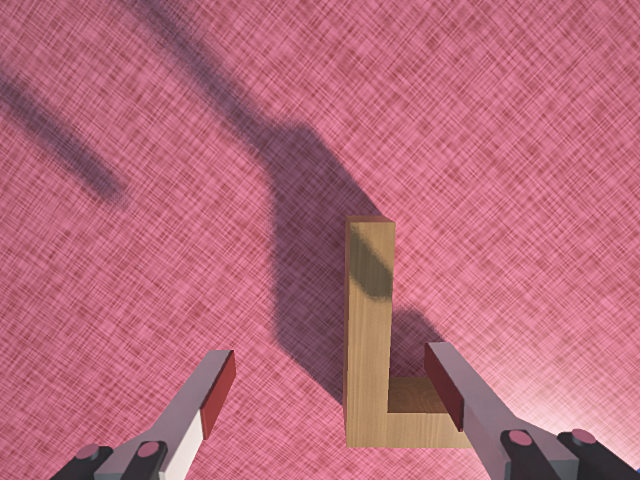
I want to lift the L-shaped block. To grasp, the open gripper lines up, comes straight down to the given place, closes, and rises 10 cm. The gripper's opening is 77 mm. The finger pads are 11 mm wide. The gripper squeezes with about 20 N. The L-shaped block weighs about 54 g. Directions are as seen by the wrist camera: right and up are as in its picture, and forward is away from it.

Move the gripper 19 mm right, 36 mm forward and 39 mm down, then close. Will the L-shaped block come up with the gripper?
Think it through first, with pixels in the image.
Open fingertips: [289, 411] and [437, 406]
Their height above the table: 15 mm
Way in: a finger hits the L-shaped block at [449, 415].
Answer: No.
